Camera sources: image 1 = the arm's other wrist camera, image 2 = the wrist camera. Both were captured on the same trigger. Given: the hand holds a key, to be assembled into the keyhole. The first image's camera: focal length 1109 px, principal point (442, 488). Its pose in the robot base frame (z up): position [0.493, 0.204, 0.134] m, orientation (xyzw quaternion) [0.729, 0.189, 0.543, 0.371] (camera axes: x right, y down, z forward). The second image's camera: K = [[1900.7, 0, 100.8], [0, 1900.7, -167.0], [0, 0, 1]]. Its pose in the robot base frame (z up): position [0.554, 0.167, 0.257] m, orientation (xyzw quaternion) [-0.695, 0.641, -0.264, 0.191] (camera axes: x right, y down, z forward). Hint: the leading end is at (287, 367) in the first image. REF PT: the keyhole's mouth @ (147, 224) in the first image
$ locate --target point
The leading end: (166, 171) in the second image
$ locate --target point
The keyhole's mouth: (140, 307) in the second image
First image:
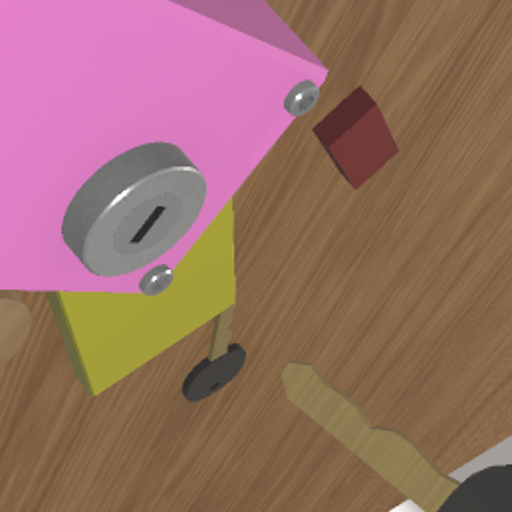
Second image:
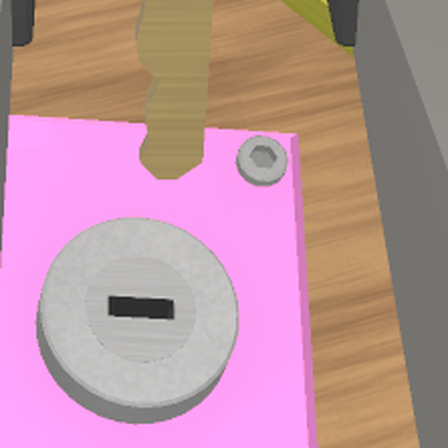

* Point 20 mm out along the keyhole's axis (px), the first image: (226, 316)
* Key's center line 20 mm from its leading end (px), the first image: (386, 448)
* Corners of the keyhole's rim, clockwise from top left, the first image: (157, 205), (166, 207), (138, 243), (128, 242)
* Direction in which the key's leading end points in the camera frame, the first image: [-0.77, -0.63, 0.05]
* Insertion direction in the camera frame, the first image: [-0.65, -0.75, 0.14]
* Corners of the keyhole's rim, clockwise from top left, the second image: (107, 295), (173, 299), (174, 320), (107, 316)
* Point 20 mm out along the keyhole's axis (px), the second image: (166, 233)
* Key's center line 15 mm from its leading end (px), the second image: (170, 82)
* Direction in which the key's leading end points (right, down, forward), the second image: [0.00, 0.71, 0.70]
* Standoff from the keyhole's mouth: 32.6 mm
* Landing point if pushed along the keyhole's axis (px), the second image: (125, 300)
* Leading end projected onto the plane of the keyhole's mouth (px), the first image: (157, 216)
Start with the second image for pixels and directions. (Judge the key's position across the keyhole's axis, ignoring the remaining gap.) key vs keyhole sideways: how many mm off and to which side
2.0 mm, left
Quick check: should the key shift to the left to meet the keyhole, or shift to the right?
It should shift to the right.
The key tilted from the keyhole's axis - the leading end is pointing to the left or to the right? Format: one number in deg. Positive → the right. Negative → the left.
+9
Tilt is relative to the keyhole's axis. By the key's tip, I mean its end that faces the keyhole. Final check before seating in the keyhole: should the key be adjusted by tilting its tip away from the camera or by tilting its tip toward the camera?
It should be adjusted by tilting its tip 5° away from the camera.
